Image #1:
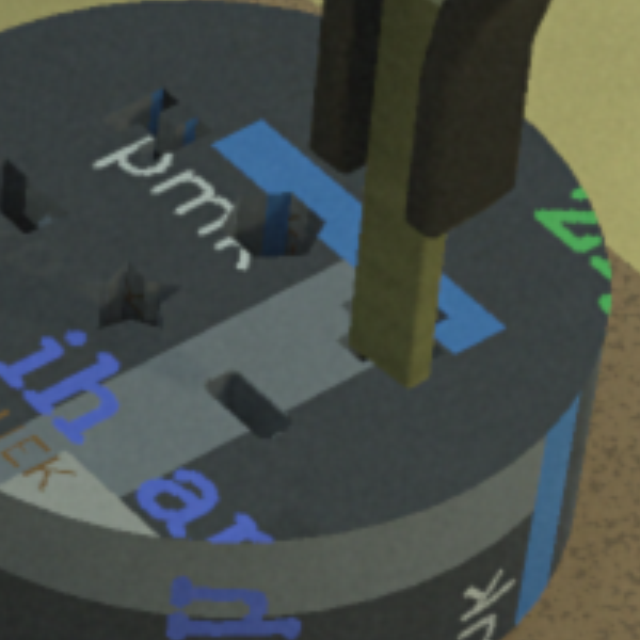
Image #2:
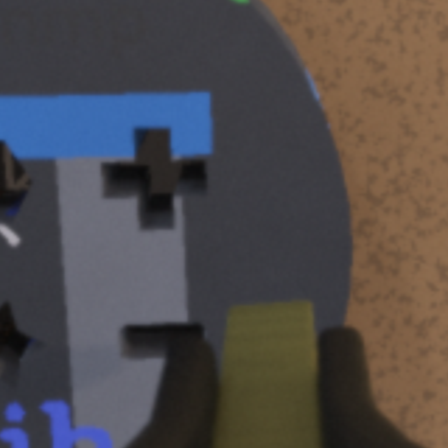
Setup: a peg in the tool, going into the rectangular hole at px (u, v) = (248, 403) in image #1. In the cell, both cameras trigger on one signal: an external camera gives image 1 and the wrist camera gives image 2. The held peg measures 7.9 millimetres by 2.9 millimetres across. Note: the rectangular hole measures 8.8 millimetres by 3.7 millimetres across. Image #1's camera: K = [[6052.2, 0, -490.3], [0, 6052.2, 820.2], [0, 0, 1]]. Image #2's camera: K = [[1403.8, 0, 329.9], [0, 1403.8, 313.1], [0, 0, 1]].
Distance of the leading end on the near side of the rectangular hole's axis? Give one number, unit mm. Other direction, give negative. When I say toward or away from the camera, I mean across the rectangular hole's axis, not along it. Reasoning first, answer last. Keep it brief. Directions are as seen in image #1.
Image #1: leading end at (388, 358), rectangular hole at (248, 403)
Image #2: leading end at (270, 318), rectangular hole at (162, 341)
Let g be the gap along the axis, d the offset away from image #1's camera, and s the offset to the right in image #1
s ≈ 11.7 mm
In image #1 it looks 5.2 mm out along the axis: 0.72 g + 0.69 d - 0.01 s = 5.2
In image #2 it looks 9.5 mm across the axis (right is positive): -0.86 d + 0.51 s = 9.5
Solving: g = 11.3 mm, d = -4.1 mm
Answer: 4.1

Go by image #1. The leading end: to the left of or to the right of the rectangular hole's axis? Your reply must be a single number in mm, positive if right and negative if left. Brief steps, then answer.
Leading end at (388, 358), rectangular hole at (248, 403)
Gap along the axis ≈ 11.3 mm
Pushed straight in, it lands at (375, 450)
Its miss has a component of 132.8 px right
Scale that way ≈ 11.31 px/mm
Offset = 132.8 / 11.31 = 11.7 mm
Answer: 11.7

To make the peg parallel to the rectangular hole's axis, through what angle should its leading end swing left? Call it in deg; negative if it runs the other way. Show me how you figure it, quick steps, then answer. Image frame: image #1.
Leading end at (388, 358)
30 mm back along its center line: (417, 96)
If it were straight, that would be at (424, 99)
The difference has a component of 7.2 px left
At about 12.06 px/mm, that's 7.2 / 12.06 = 0.6 mm
Its tail end leans asin(0.6 / 30) = 1° that way, so its leading end points right
Answer: 1

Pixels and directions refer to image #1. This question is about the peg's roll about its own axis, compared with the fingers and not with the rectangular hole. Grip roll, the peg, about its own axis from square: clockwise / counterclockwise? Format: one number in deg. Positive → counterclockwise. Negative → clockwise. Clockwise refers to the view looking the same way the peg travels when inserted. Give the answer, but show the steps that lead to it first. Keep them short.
Across its leading end, its midline runs from (357, 334) to (420, 382)
Square in the fingers, that would run from (357, 334) to (420, 382)
So it's rolled about 0°
Answer: 0

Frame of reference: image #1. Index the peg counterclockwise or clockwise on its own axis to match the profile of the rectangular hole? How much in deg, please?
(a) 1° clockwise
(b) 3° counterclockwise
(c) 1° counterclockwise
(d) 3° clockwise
d

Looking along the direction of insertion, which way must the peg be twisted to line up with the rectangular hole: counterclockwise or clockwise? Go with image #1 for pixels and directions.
clockwise

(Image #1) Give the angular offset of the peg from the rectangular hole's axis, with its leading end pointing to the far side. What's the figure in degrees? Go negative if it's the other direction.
0

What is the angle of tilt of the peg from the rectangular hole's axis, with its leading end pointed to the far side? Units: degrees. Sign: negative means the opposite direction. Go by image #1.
0

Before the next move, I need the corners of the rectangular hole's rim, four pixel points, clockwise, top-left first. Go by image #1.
(200, 384), (233, 367), (295, 423), (263, 440)

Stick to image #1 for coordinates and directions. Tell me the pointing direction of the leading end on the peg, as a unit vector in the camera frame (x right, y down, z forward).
[0.03, 0.67, 0.74]

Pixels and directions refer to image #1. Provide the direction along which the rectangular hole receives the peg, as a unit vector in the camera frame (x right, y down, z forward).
[0.01, 0.67, 0.74]

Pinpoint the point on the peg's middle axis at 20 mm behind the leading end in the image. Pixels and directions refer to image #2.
(269, 389)

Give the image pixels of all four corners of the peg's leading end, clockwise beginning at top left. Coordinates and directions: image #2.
(227, 306), (311, 300), (314, 329), (230, 335)

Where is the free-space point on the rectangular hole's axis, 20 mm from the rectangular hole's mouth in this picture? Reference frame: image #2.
(148, 408)

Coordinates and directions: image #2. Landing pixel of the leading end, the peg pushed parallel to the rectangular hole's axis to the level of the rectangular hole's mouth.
(269, 287)
